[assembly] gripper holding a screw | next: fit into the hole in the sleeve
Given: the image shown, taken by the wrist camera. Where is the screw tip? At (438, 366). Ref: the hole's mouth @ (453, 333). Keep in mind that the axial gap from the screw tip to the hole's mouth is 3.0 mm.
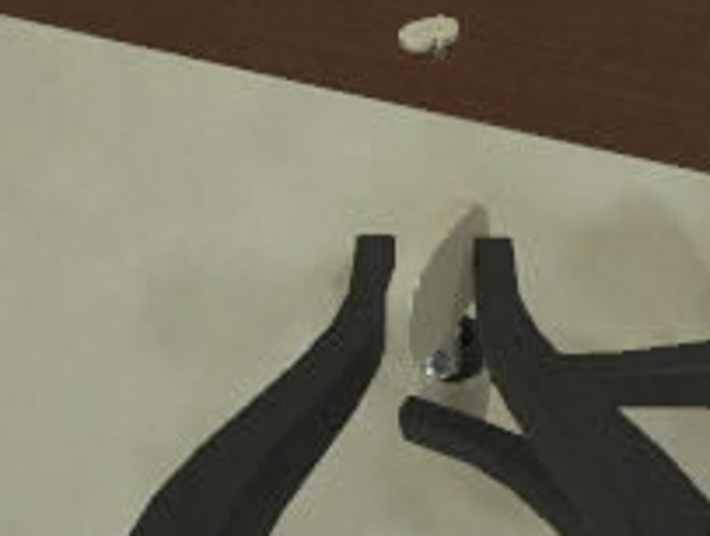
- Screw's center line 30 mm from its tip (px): (440, 240)
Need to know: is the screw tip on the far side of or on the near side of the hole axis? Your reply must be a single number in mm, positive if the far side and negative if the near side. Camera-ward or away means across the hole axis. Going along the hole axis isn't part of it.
-12
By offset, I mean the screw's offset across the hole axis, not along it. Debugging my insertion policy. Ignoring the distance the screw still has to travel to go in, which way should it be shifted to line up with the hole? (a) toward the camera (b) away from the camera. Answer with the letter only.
b
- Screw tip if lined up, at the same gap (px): (453, 323)
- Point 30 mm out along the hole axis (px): (453, 219)
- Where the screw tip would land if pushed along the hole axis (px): (439, 376)
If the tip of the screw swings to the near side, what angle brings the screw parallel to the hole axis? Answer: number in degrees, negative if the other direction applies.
-5
